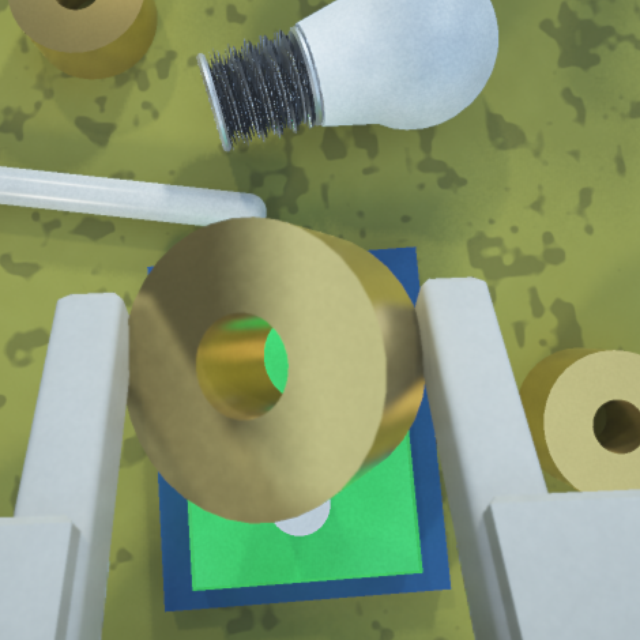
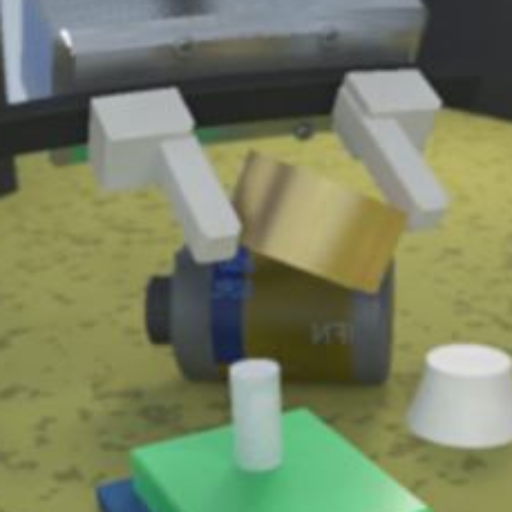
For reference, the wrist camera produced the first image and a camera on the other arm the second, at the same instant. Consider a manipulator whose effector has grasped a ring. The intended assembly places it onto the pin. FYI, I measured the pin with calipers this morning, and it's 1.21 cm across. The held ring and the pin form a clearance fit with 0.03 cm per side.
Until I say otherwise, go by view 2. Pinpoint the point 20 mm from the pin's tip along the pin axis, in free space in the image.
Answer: [250, 292]

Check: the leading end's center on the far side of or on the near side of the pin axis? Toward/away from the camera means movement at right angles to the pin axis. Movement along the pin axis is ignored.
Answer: Near side

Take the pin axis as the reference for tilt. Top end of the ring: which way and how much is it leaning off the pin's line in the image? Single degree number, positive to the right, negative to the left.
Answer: 24.6°

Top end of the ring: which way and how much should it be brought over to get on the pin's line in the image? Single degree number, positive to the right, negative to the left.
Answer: -24.6°

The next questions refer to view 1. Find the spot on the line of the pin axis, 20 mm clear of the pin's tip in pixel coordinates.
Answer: [304, 536]

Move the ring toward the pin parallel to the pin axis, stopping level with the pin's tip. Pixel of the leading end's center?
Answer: [294, 348]

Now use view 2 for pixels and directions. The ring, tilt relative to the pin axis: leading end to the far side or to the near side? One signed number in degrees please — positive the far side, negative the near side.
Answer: -10.7

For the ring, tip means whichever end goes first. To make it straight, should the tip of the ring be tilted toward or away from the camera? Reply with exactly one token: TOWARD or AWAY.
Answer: AWAY

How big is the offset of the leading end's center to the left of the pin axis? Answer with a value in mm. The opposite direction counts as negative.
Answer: -11

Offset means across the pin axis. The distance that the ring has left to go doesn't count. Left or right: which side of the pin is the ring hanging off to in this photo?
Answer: right

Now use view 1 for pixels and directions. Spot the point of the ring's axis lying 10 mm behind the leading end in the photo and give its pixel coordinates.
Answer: [271, 361]

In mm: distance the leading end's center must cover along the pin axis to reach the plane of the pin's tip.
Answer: 36 mm

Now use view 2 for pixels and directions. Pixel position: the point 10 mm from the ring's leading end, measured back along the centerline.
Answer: [315, 217]

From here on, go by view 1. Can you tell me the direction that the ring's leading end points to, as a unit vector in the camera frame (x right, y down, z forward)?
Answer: [0.45, 0.09, 0.89]

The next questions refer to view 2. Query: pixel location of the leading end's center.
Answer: [296, 260]

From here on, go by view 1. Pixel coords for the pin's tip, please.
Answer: [299, 503]

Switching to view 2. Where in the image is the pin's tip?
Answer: [254, 368]

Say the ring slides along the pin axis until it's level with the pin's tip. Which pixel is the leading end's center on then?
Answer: [301, 412]

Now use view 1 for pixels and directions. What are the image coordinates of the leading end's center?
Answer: [302, 356]

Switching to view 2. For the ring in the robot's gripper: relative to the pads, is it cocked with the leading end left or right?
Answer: Left
